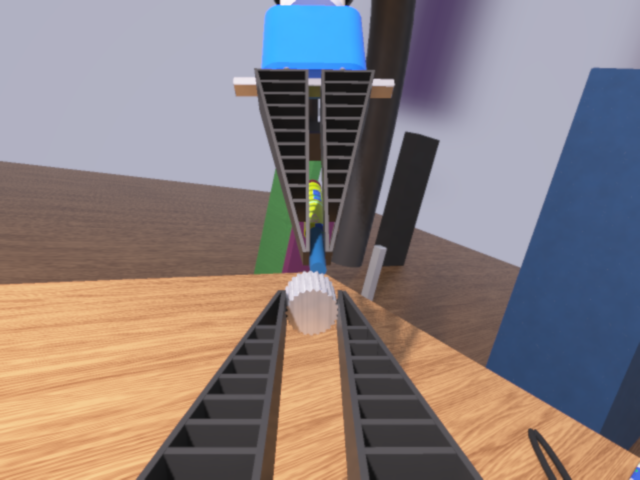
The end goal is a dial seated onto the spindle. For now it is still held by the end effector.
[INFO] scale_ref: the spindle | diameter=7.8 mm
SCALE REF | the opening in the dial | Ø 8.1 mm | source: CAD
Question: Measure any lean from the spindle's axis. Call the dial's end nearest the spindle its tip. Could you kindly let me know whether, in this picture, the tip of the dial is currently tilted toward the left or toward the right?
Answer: The tip is tilted toward the left.
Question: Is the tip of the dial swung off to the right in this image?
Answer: No.
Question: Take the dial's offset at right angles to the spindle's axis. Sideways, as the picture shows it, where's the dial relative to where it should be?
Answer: Too far left
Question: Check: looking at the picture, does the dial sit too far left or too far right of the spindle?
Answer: Too far left
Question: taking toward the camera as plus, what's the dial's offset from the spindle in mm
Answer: +0.8 mm
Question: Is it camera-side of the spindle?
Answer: Yes.
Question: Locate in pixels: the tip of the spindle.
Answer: (318, 269)
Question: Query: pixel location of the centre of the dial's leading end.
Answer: (309, 292)
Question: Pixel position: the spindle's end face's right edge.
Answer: (326, 269)
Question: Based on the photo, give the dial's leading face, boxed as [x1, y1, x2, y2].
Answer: [286, 272, 332, 312]
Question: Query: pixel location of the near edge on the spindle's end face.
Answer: (317, 262)
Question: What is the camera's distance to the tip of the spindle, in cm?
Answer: 20.2 cm
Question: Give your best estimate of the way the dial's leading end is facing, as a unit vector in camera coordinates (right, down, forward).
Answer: [-0.09, -0.38, 0.92]
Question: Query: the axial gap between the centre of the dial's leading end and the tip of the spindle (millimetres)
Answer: 22.3 mm
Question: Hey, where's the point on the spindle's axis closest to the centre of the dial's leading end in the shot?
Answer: (319, 294)
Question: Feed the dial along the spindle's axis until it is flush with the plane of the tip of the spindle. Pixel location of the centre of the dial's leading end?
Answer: (309, 268)
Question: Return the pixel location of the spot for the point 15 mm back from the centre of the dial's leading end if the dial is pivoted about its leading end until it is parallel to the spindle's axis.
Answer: (310, 312)
